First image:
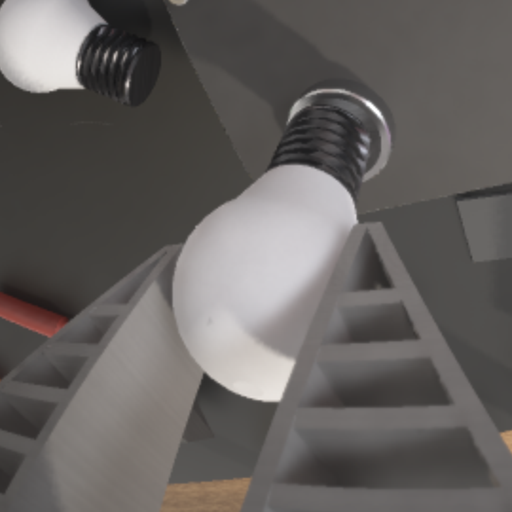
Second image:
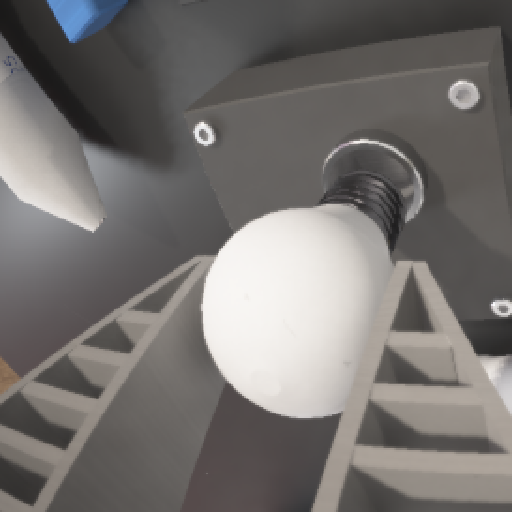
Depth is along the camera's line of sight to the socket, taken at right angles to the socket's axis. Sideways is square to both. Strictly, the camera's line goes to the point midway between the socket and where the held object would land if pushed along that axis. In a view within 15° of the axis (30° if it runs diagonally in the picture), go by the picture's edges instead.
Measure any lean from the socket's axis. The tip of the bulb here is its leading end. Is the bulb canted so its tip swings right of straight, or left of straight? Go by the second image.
Right

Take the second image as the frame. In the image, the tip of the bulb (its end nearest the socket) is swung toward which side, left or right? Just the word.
right

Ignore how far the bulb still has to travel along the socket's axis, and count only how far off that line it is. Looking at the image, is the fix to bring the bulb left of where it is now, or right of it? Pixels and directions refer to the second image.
The fix is to bring it left.

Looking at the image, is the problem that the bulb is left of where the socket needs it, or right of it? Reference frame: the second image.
It's right of it.

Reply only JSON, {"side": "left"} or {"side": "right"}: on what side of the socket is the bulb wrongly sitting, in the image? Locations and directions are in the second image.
{"side": "right"}

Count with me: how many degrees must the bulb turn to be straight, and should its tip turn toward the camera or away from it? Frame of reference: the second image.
8.3 degrees, toward the camera.

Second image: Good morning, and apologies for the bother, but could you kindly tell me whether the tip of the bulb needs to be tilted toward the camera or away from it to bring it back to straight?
Toward

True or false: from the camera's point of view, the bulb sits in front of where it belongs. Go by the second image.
False
